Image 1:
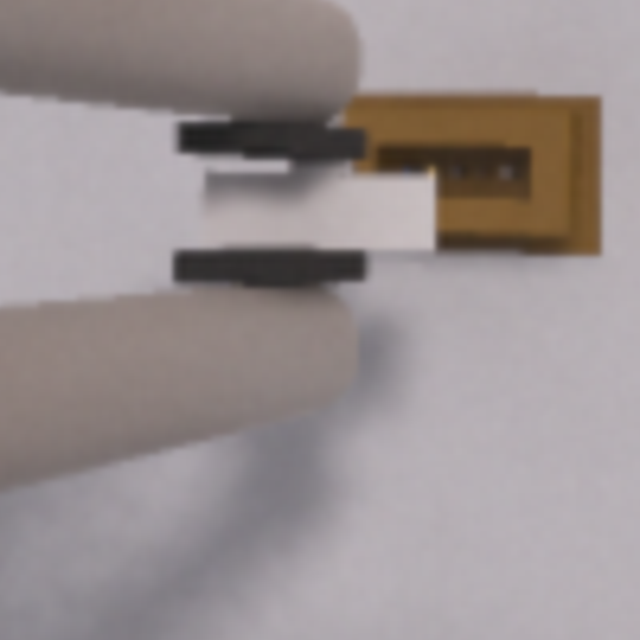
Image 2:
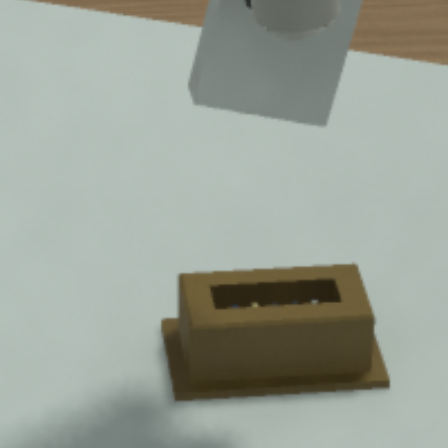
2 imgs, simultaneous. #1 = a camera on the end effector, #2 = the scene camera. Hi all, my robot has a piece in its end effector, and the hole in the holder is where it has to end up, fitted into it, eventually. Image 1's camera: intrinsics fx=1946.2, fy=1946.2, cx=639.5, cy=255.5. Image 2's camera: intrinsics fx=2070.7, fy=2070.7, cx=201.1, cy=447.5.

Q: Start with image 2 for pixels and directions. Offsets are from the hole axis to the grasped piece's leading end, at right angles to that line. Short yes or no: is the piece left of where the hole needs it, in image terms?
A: Yes
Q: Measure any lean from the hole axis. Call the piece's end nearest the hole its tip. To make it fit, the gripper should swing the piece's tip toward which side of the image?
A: Right
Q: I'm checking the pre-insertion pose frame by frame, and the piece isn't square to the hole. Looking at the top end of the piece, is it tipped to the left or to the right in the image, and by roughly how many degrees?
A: To the right, about 12°
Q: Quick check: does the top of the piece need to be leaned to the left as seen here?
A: Yes.
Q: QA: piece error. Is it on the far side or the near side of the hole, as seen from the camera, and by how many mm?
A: Near side, 6.0 mm
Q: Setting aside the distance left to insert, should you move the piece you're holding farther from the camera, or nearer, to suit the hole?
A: Farther
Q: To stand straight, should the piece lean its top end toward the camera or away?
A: toward
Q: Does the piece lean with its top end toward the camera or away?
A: away
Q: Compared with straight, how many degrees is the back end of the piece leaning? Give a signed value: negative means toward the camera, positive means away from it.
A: +7°
